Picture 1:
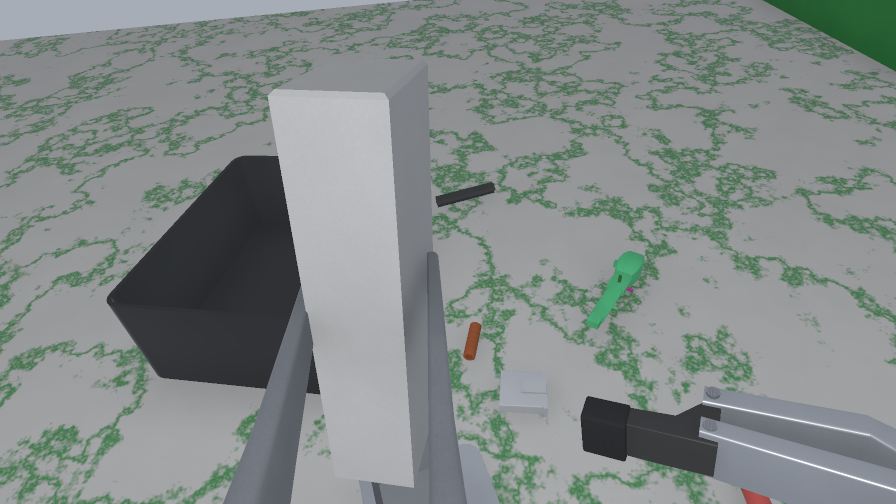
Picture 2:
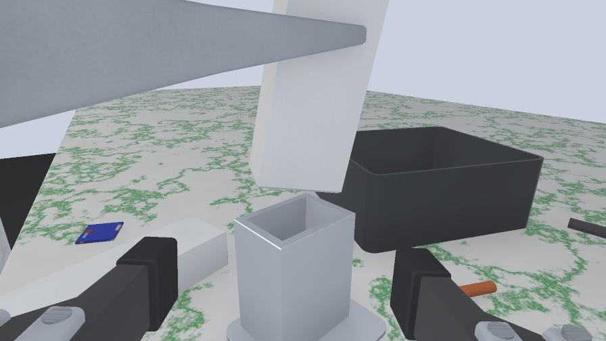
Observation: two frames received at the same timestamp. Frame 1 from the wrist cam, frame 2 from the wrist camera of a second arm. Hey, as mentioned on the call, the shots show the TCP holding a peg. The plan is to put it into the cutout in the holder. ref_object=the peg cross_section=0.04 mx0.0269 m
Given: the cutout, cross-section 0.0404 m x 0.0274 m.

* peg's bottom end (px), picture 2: (293, 180)
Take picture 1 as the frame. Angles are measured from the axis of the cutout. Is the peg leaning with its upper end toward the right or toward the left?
Its upper end is leaning toward the right.
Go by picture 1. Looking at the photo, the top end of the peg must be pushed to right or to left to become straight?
left
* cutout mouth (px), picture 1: (404, 461)
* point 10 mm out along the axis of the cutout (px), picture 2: (295, 197)
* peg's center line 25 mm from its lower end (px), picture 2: (302, 130)
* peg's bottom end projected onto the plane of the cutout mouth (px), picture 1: (397, 462)
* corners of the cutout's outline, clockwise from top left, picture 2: (246, 219), (306, 196), (343, 212), (282, 241)
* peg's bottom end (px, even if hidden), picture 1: (390, 436)
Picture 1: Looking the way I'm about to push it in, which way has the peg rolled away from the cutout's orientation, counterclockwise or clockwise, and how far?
Clockwise, 27°.
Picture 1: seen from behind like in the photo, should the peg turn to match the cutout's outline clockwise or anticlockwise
anticlockwise
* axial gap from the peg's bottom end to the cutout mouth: 18.0 mm
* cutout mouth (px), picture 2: (295, 215)
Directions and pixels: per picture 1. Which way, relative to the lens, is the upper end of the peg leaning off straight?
Away from the lens
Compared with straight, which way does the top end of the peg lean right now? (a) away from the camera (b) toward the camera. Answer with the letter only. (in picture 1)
a
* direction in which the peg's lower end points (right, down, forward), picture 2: [-0.19, 0.93, 0.31]
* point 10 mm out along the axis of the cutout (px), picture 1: (400, 447)
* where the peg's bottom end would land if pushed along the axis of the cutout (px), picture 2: (293, 213)
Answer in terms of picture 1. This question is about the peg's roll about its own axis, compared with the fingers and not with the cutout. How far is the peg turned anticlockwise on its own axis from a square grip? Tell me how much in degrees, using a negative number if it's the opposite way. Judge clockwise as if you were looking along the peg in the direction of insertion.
-12
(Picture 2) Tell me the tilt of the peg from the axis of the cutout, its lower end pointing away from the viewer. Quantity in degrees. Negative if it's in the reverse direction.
-1
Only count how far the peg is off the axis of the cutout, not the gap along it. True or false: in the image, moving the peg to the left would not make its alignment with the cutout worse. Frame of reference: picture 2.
False
